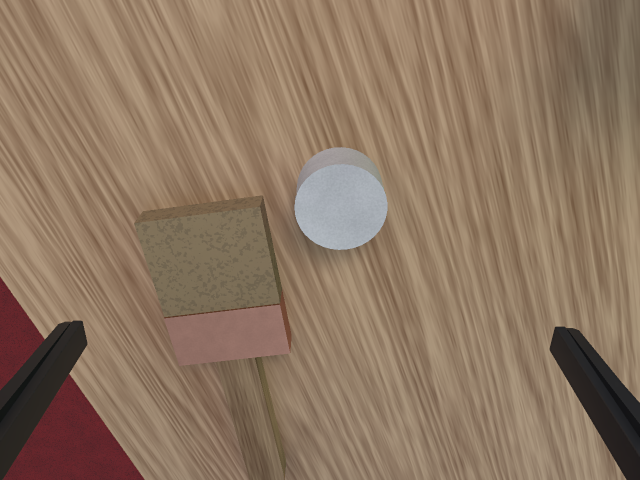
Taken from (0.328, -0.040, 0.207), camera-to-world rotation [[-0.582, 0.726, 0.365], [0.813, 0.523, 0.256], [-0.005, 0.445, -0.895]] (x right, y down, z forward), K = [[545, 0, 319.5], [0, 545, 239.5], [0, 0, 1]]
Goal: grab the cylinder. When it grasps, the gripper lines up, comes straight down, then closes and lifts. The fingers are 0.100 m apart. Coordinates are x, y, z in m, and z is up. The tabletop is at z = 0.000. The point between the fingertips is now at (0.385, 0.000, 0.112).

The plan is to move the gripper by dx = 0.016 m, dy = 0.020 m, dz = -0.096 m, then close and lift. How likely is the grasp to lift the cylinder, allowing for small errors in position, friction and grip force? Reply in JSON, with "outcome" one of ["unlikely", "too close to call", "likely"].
{"outcome": "unlikely"}
